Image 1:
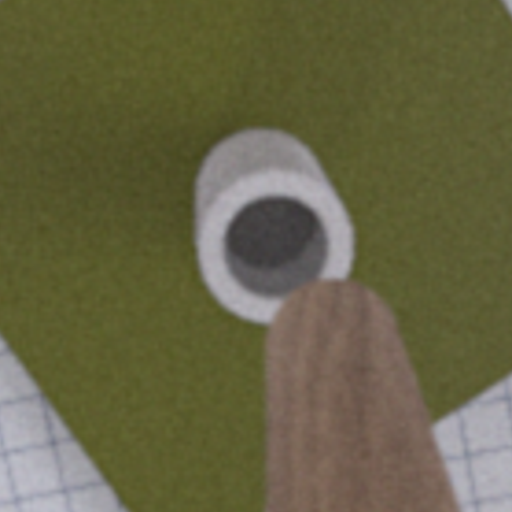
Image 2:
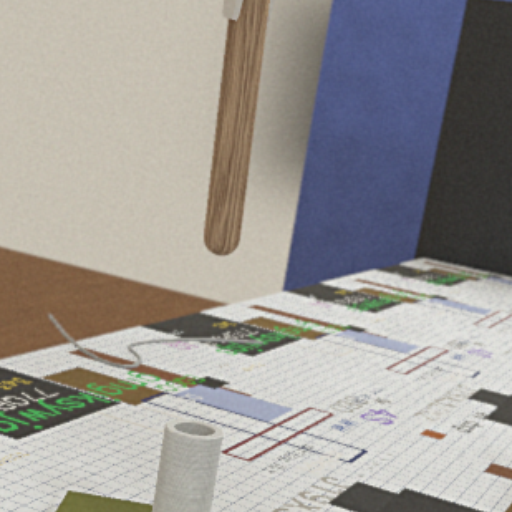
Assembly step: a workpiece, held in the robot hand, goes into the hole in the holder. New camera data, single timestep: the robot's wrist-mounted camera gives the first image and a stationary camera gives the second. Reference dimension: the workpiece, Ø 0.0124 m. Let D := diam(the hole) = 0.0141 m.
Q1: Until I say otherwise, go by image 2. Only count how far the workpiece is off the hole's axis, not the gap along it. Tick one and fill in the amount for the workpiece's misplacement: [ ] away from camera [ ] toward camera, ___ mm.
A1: Away from camera, 3.4 mm
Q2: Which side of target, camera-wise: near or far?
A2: Far.
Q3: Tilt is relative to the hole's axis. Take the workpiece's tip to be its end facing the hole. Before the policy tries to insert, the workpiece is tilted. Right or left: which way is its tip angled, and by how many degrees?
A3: Right, 2.1 degrees
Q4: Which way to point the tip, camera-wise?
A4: Toward the camera.
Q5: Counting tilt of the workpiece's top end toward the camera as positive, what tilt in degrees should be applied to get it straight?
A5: -1.7°
